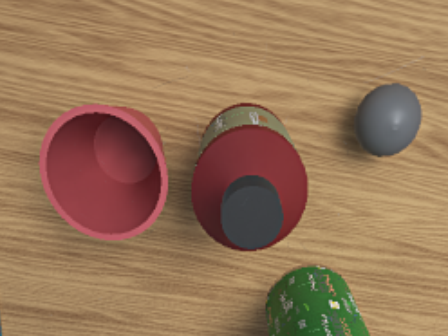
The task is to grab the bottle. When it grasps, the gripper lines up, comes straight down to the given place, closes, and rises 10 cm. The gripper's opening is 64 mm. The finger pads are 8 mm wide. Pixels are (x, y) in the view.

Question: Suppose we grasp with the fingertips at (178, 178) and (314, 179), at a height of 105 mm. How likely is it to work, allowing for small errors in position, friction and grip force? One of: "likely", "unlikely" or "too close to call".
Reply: too close to call
